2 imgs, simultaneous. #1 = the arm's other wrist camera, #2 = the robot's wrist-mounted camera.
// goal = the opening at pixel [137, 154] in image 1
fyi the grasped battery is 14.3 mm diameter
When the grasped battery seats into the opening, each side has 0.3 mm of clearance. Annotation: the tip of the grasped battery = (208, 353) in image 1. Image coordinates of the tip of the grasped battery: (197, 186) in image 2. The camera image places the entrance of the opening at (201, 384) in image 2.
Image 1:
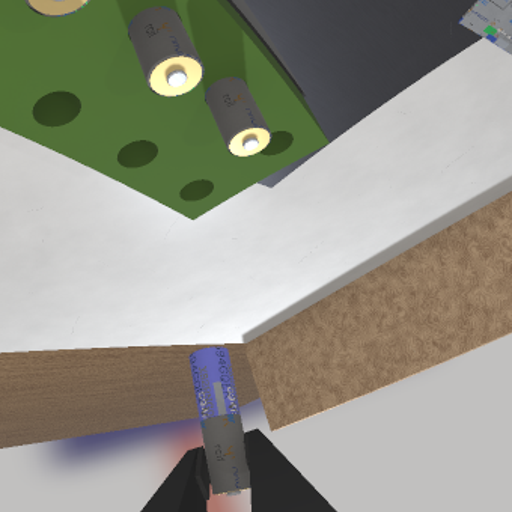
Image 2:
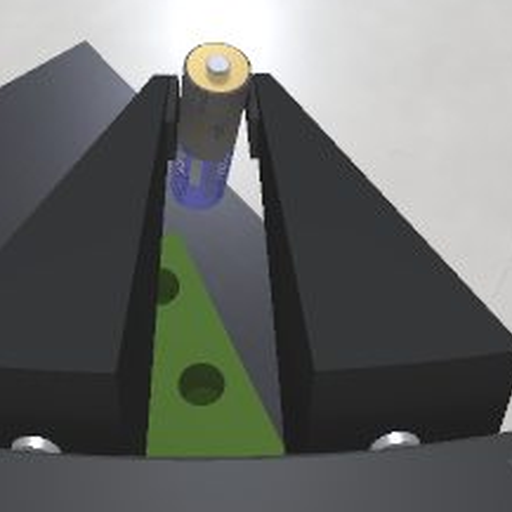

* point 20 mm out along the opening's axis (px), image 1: (150, 196)
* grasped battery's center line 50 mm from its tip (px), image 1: (233, 491)
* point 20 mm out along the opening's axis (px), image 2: (200, 364)
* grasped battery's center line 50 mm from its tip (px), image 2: (217, 66)
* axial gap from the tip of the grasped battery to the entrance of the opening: 69.7 mm
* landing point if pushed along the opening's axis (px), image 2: (202, 296)
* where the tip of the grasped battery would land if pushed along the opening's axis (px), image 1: (160, 198)
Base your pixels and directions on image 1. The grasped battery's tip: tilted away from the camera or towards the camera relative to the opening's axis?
away
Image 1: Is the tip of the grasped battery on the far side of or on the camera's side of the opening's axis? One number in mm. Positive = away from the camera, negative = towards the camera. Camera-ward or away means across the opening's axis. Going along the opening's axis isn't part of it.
31.4
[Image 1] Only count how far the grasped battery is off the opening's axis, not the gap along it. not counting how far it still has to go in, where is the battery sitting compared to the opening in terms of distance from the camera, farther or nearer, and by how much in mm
farther, 31.4 mm
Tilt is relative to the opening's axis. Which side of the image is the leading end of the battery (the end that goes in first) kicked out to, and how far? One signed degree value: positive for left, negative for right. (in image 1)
-7°
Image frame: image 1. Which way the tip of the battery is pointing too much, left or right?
It points too much to the right.
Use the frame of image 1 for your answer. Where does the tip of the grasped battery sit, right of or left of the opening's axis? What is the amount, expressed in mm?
right, 3.3 mm
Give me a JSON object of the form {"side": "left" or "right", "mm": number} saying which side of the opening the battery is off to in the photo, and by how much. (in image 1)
{"side": "right", "mm": 3.3}
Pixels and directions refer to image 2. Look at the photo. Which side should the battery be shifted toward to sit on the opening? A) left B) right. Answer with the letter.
A
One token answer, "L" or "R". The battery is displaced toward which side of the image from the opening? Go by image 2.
R
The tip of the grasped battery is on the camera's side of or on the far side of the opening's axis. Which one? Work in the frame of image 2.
far side
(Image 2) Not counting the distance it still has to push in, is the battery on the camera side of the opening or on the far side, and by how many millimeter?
On the far side, 31.6 mm.
